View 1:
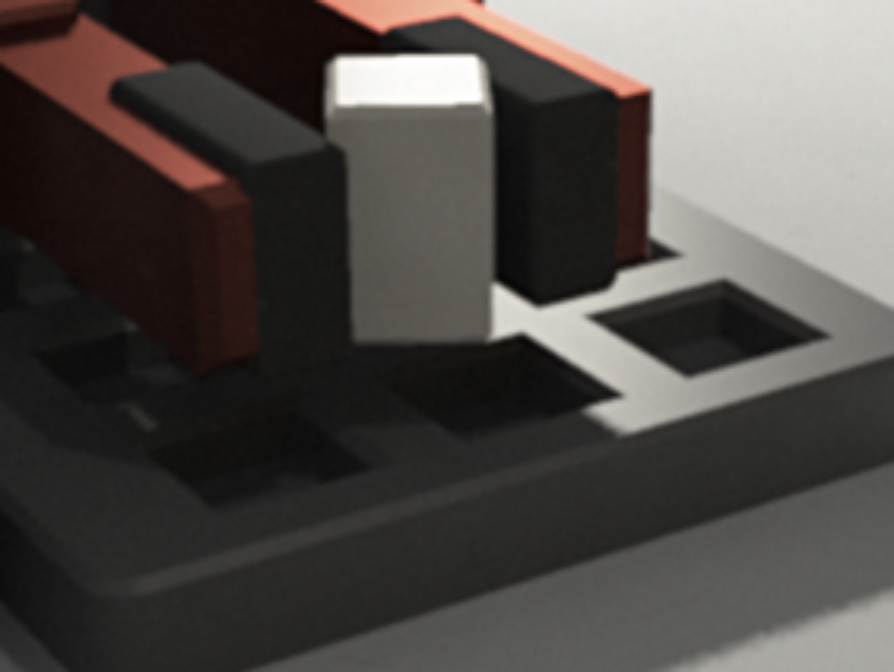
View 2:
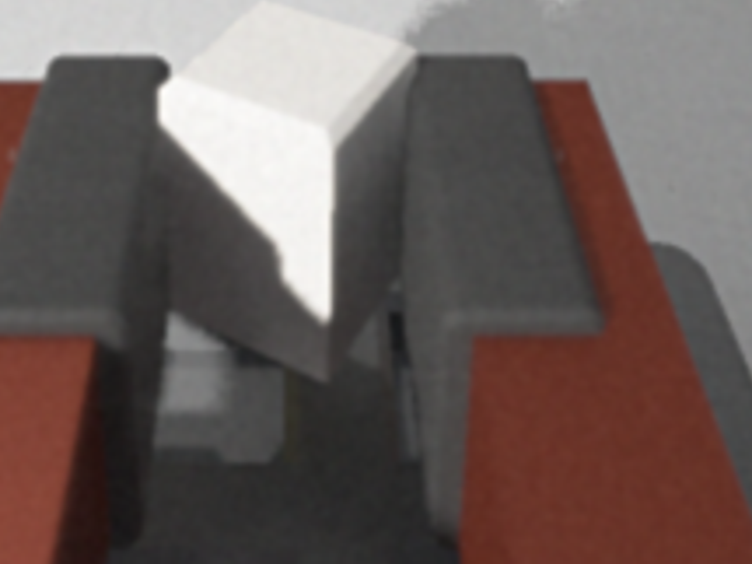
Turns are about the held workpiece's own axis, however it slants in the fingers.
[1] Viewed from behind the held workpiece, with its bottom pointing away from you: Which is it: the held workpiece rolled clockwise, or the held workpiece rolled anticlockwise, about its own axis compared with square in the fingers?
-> Clockwise
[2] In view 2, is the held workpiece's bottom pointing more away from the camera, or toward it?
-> Away
